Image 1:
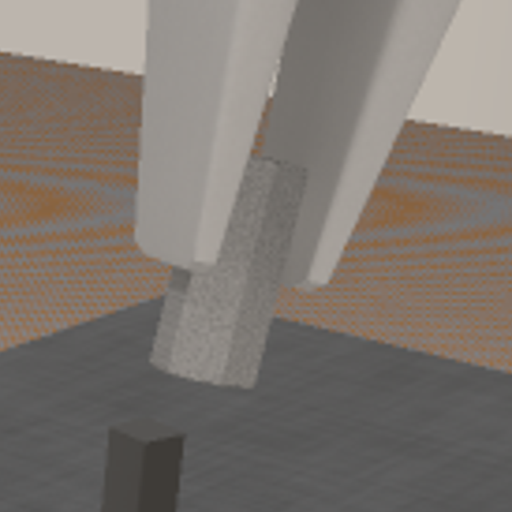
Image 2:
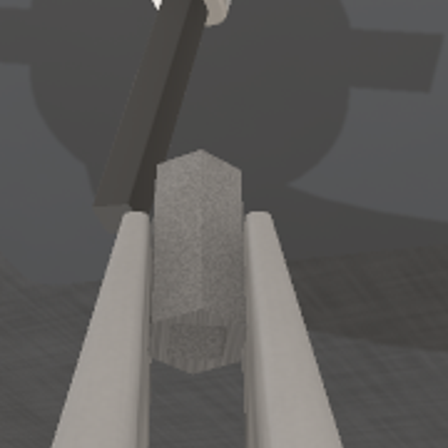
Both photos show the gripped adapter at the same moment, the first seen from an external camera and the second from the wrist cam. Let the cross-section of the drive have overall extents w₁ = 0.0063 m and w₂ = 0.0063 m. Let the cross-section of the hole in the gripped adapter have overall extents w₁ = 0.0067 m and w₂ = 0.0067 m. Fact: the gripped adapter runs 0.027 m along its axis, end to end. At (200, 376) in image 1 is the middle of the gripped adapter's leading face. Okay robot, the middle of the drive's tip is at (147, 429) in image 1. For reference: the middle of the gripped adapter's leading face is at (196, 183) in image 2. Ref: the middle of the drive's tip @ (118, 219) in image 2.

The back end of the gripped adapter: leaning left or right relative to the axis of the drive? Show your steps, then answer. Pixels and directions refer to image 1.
Leading end at (200, 376)
20 mm back along its center line: (241, 214)
If it were straight, that would be at (218, 215)
The difference has a component of 23.0 px right
At about 8.69 px/mm, that's 23.0 / 8.69 = 2.6 mm
Its back end leans asin(2.6 / 20) = 7° that way, so its leading end points left
=> Right

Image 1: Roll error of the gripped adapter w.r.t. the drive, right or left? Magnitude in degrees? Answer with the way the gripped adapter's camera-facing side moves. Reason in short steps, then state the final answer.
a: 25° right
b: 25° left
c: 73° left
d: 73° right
Across its leading end, its midline runs from (157, 369) to (243, 384)
Matched to the drive, that would run from (168, 373) to (232, 379)
So it's rolled about 25° left
=> b

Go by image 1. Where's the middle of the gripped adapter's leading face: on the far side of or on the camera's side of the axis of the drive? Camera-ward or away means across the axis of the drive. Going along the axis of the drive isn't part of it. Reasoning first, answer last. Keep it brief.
Image 1: leading end at (200, 376), drive at (147, 429)
Image 2: leading end at (196, 183), drive at (118, 219)
Let g be the gap along the axis, d the offset away from image 1's camera, and s the offset to the right in image 1
s ≈ 5.5 mm
In image 1 it looks 7.0 mm out along the axis: 0.95 g + 0.33 d = 7.0
In image 2 it looks -7.8 mm out along the axis: 0.82 g - 0.56 d + 0.11 s = -7.8
Solving: g = 1.4 mm, d = 17.1 mm
=> Far side

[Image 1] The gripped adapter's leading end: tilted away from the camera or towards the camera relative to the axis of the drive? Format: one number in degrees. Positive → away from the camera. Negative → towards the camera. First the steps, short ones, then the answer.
If it were straight, the gripped adapter would be seen about 72° from end-on
It's seen about 84° from end-on
Its back end leans 84 - 72 = 12° away from the camera, so its leading end points towards the camera
=> -12
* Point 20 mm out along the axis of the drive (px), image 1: (164, 262)
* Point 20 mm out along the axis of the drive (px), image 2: (82, 333)
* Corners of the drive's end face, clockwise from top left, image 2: (90, 207), (128, 204), (145, 231), (108, 233)
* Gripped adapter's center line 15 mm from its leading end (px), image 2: (196, 266)
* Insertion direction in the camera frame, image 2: [0.20, -0.80, 0.57]
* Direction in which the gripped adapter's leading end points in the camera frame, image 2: [0.00, -0.74, 0.67]
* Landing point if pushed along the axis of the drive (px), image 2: (199, 174)
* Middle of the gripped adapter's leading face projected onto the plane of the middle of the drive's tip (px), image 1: (199, 388)
